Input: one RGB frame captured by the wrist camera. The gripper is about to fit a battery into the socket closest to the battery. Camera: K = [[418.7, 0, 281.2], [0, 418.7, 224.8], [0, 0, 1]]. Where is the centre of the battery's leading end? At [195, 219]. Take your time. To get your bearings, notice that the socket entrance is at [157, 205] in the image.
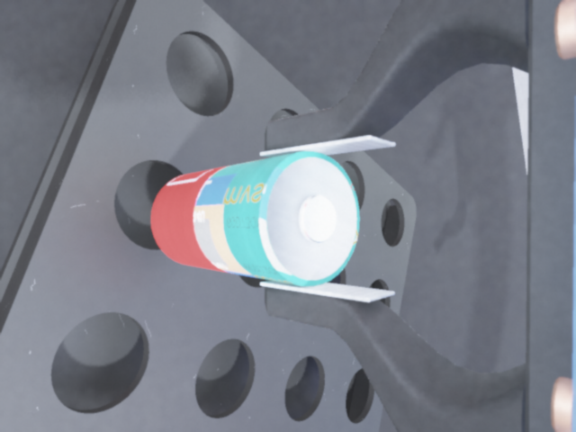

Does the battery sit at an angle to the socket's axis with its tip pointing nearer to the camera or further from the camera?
further
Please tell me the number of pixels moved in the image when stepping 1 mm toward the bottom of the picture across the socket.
3.4
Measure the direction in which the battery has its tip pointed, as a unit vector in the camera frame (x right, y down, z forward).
[-0.62, -0.01, 0.78]
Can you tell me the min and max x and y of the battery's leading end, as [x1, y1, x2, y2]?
[150, 174, 233, 264]
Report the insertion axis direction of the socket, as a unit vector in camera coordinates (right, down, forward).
[-0.73, -0.01, 0.68]
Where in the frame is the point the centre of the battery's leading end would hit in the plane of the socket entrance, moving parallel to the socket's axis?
[171, 219]
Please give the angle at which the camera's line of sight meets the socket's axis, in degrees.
31 degrees
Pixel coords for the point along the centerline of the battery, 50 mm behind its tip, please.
[315, 218]
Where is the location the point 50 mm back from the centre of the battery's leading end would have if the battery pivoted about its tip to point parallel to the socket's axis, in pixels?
[340, 219]
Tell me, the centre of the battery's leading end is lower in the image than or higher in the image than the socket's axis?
lower
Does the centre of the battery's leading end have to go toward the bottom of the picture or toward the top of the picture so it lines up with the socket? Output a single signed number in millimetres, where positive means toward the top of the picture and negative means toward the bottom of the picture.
4.4
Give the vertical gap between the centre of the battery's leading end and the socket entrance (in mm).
12.2 mm
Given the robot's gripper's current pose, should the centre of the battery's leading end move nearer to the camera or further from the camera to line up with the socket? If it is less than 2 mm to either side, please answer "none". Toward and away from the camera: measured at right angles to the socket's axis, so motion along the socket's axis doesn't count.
nearer
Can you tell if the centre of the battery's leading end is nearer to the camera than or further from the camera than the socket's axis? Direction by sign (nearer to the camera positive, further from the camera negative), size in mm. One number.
-4.4
